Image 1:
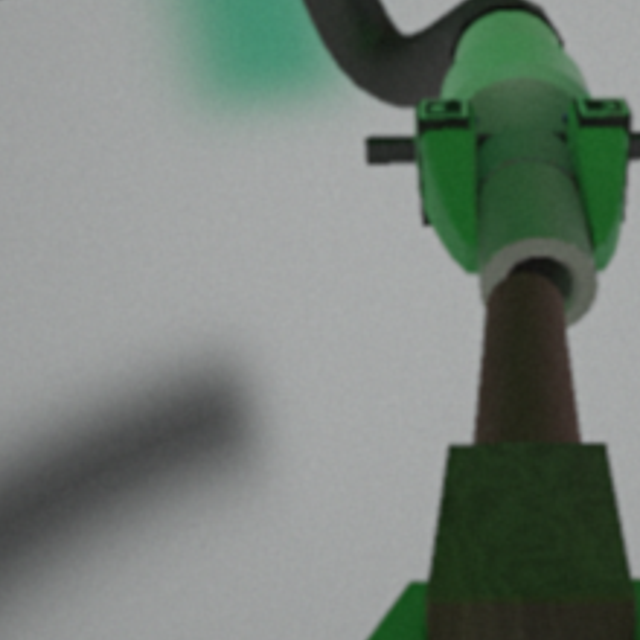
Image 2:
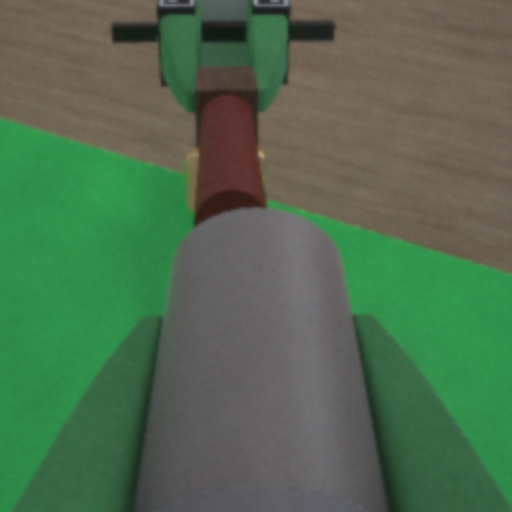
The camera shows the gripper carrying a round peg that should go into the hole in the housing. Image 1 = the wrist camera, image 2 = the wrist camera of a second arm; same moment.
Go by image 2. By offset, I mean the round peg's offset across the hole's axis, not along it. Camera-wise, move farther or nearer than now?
Nearer
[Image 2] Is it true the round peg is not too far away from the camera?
No
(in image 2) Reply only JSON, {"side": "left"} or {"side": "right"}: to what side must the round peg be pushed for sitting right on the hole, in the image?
{"side": "right"}
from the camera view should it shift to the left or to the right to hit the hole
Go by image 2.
to the right
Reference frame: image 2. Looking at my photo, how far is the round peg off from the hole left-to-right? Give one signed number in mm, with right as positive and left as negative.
-5.2 mm
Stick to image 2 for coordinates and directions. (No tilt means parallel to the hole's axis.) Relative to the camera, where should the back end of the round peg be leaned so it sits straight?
Toward the camera
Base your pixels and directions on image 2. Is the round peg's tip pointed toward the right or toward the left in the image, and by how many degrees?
Toward the right, 3°
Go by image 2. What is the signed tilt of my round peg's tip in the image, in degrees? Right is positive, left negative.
3°
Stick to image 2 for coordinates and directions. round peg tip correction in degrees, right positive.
-3
